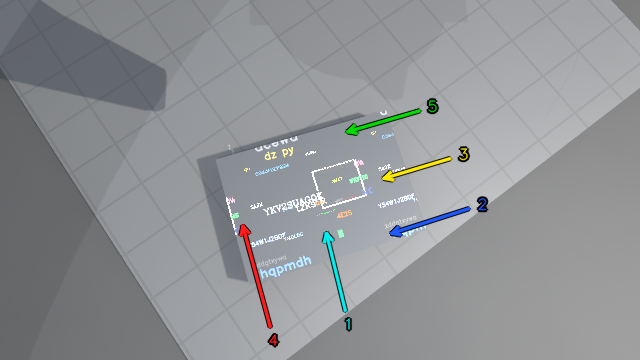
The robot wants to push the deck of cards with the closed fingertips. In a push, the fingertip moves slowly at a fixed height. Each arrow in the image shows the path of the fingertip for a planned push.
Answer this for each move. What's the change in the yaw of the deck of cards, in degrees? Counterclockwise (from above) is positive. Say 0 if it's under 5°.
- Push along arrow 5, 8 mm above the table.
14
